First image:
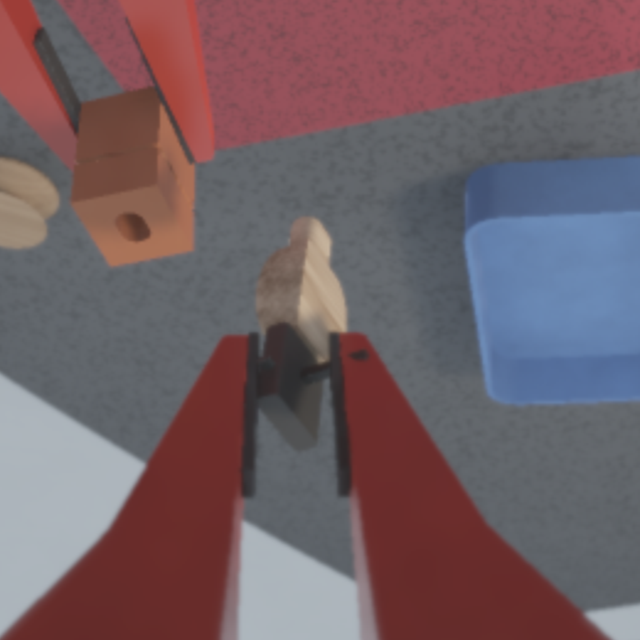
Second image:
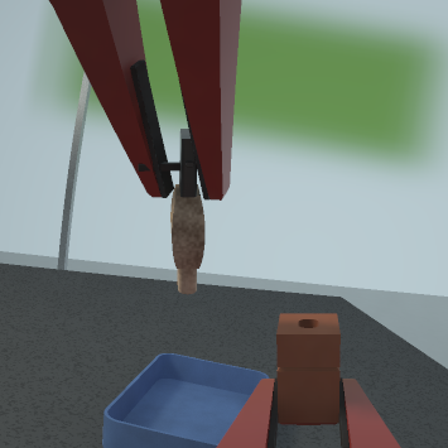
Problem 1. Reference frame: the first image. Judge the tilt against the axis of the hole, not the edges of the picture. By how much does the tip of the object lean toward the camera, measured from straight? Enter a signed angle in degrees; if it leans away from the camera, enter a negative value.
-11°
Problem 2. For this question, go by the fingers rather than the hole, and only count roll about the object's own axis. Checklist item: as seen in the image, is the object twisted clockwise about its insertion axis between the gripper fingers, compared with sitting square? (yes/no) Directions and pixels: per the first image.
No
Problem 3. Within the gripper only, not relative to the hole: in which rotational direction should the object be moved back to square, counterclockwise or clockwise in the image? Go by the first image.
Clockwise
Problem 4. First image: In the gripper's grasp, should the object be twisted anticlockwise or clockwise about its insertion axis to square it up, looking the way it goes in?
Clockwise
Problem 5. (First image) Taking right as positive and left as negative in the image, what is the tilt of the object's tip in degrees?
9°
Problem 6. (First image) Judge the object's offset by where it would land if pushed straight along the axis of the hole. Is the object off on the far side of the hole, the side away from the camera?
No
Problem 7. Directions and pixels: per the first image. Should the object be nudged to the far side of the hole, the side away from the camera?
Yes
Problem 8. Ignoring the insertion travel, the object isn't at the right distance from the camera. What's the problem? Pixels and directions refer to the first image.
It's too close to the camera.
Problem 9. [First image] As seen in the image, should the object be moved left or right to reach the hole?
Left
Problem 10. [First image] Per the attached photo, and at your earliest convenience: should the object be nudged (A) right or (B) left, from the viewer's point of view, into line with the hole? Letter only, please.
B
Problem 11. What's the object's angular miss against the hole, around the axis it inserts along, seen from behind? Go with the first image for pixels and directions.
14 degrees counterclockwise
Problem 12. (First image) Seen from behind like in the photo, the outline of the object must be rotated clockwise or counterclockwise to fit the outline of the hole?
clockwise
